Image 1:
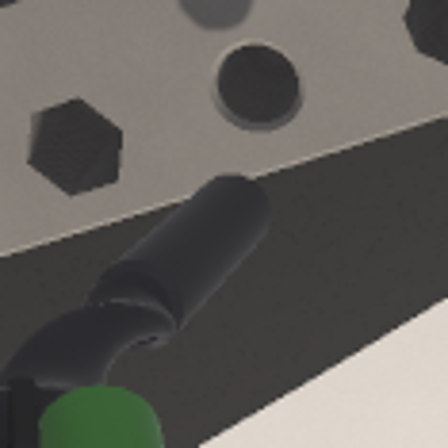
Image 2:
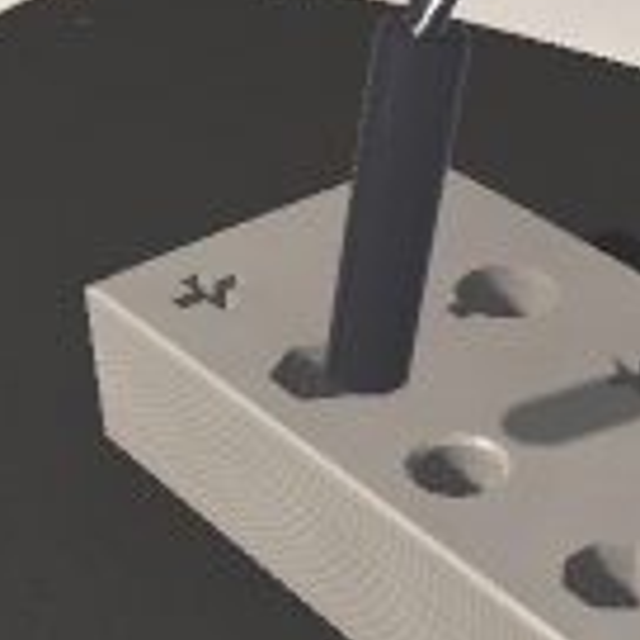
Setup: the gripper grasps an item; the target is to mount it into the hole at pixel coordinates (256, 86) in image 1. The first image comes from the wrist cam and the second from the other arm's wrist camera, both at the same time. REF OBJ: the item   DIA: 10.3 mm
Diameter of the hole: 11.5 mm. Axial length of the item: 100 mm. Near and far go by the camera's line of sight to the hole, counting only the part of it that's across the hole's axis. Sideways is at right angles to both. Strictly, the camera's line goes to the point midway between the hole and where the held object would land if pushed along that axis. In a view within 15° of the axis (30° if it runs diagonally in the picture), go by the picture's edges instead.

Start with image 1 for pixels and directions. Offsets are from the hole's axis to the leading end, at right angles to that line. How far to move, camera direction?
10.6 mm toward the camera.
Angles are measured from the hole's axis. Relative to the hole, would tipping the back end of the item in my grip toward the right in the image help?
Yes
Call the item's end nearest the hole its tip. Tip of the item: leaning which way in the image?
Right
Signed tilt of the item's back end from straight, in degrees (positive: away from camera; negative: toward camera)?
-9°
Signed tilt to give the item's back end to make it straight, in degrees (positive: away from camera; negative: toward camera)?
+9°
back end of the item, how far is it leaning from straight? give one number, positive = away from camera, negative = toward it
-9°
